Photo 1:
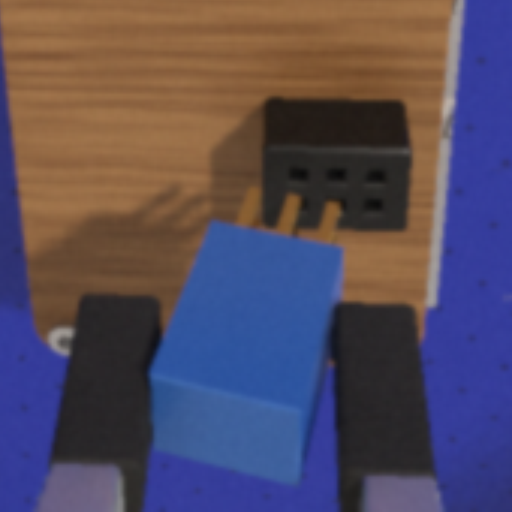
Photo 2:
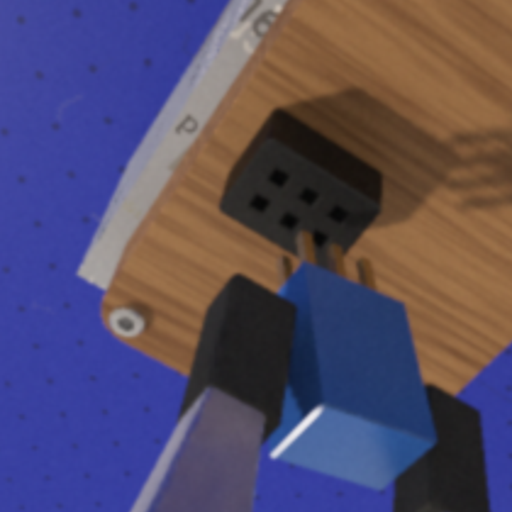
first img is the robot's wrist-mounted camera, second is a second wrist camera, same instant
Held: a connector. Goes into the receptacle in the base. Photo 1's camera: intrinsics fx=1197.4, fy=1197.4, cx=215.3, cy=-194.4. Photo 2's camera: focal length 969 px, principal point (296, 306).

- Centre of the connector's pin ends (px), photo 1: (293, 215)
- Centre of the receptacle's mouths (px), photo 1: (336, 192)
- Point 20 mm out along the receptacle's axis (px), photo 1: (342, 314)
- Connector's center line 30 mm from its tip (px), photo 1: (231, 409)
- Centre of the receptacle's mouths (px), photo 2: (299, 210)
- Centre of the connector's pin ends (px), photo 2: (323, 260)
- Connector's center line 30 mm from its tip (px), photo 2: (351, 431)
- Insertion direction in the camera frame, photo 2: [0.08, -0.59, 0.80]
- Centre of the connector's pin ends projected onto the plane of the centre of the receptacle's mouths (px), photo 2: (326, 237)
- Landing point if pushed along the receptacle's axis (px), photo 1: (293, 181)
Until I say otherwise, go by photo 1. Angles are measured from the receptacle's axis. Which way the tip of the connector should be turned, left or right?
It should be turned to the left.
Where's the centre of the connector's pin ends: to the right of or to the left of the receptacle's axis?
Left
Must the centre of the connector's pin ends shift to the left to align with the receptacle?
No
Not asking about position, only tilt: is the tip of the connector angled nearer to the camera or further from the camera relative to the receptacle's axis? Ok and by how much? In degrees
Further, 3 degrees
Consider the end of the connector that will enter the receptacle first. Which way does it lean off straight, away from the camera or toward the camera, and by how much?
Away from the camera, 3°
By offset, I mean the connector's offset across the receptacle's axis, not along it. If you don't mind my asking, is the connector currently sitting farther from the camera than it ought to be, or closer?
closer
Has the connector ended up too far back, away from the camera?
No
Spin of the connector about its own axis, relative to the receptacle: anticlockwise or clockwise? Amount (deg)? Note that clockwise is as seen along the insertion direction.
0 degrees
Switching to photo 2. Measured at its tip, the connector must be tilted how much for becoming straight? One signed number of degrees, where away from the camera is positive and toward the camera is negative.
+8°
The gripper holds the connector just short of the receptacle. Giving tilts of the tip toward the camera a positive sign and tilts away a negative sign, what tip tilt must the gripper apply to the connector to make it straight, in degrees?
-8°
